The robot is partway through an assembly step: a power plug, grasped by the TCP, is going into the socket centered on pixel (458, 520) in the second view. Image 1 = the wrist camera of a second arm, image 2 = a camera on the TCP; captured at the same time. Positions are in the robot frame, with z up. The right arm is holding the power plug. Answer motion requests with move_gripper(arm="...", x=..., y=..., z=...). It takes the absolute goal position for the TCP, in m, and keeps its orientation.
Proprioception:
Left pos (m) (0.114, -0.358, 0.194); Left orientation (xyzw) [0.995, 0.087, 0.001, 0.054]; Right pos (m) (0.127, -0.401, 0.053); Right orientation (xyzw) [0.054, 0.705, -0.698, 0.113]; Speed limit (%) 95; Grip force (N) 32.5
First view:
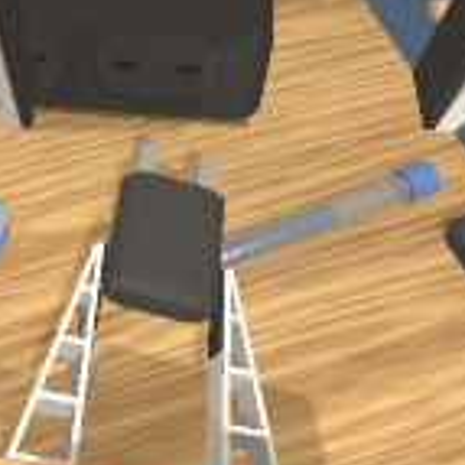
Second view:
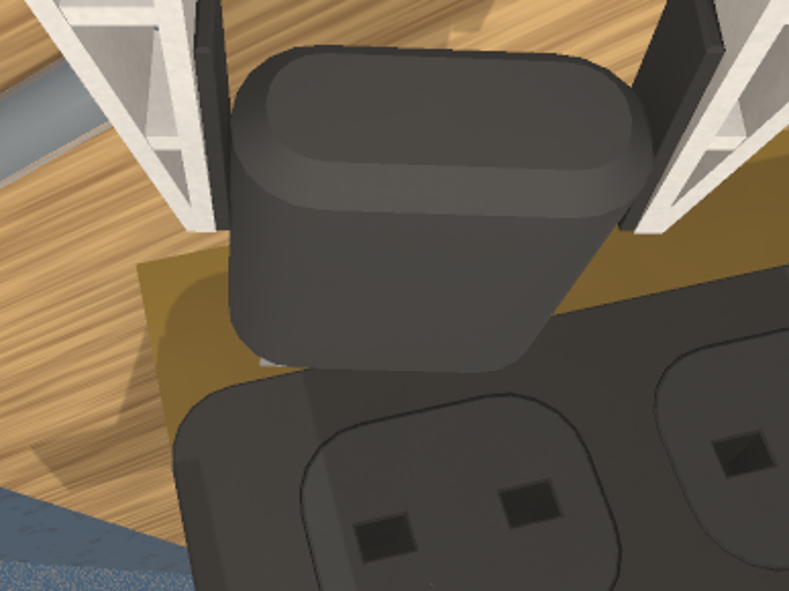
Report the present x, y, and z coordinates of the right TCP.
(0.127, -0.401, 0.053)
